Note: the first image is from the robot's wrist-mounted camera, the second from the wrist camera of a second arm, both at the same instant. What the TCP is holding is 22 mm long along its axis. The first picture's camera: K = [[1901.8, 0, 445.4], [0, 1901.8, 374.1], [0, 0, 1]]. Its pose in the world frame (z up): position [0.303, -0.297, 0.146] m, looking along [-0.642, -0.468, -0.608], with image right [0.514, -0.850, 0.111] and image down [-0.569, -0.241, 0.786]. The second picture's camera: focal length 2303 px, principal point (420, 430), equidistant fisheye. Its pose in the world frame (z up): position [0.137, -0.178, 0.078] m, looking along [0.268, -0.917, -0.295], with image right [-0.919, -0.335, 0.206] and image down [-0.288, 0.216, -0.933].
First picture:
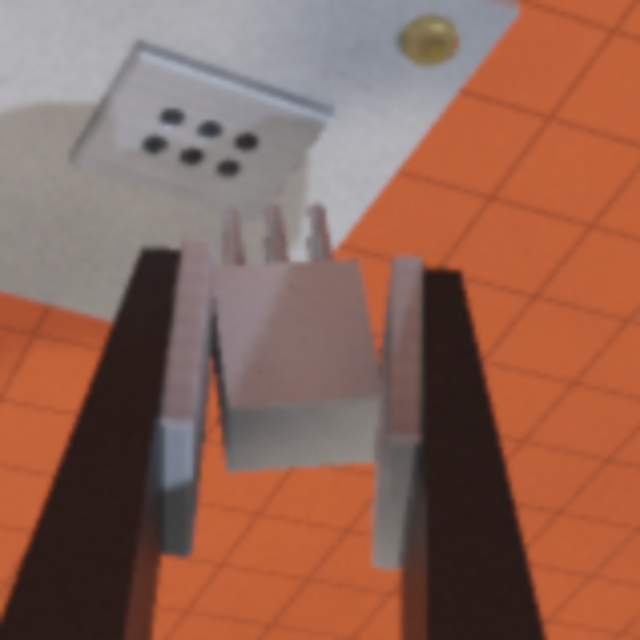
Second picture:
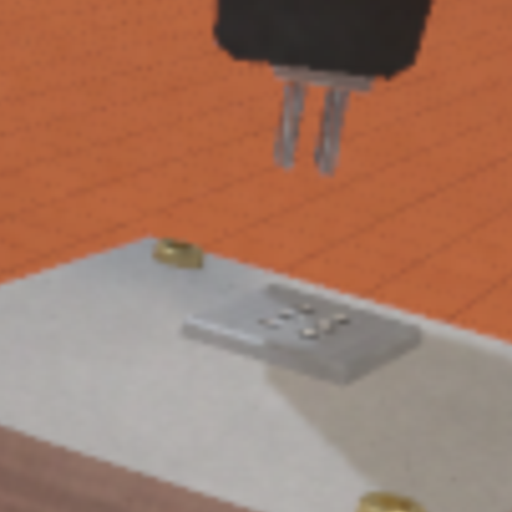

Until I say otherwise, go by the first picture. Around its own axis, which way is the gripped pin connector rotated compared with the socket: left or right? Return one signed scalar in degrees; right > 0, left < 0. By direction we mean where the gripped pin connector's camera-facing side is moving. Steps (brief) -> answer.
Across its leading end, its midline runs from (223, 228) to (321, 224)
Matched to the socket, that would run from (228, 214) to (315, 238)
So it's rolled about 25° left
=> -25

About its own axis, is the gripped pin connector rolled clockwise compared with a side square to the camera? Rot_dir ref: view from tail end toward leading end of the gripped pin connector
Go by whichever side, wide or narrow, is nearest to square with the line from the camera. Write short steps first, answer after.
Across its leading end, its midline runs from (223, 228) to (321, 224)
Square to the camera, that would run from (223, 233) to (320, 219)
So it's rolled about 8° clockwise
=> yes

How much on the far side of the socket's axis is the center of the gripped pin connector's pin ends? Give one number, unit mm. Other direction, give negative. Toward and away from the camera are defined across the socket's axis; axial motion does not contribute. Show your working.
The first picture: leading end at (272, 226), socket at (201, 144)
The second picture: leading end at (302, 164), socket at (307, 321)
Let g be the gap along the axis, d the offset away from the first picture's camera, and s the offset to the right in the first picture
s ≈ 5.5 mm
In the first picture it looks 6.8 mm out along the axis: 0.71 g + 0.71 d - 0.02 s = 6.8
In the second picture it looks -3.0 mm across the axis (right is positive): 0.99 d - 0.15 s = -3.0
Solving: g = 11.9 mm, d = -2.2 mm
=> -2.2

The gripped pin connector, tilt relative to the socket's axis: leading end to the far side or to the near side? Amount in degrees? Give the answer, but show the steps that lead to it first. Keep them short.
If it were straight, the gripped pin connector would be seen about 48° from end-on
It's seen about 47° from end-on
Its tail end leans 48 - 47 = 1° to the near side, so its leading end points to the far side
=> far side, 1 degree

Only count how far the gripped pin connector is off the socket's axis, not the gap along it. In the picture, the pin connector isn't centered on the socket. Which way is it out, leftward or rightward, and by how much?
Rightward, 5.5 mm

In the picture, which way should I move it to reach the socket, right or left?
left

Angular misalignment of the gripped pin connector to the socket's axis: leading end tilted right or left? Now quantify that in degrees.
left, 3 degrees

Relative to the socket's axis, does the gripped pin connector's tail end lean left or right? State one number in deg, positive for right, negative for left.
+3

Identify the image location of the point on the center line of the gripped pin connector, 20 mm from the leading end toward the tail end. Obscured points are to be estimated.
(302, 420)

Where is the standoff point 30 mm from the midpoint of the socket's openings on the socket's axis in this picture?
(214, 425)

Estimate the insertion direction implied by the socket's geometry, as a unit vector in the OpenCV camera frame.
[-0.11, -0.79, 0.61]

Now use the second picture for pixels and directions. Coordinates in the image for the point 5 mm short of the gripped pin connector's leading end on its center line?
(313, 105)

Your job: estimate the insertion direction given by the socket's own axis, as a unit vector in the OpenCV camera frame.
[-0.21, 0.93, 0.30]

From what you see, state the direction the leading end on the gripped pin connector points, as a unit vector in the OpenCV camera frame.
[-0.19, 0.95, 0.25]

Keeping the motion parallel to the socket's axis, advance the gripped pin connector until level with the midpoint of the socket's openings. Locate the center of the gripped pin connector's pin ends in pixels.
(275, 299)

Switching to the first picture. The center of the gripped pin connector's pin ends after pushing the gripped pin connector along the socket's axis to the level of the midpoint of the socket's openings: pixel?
(264, 123)
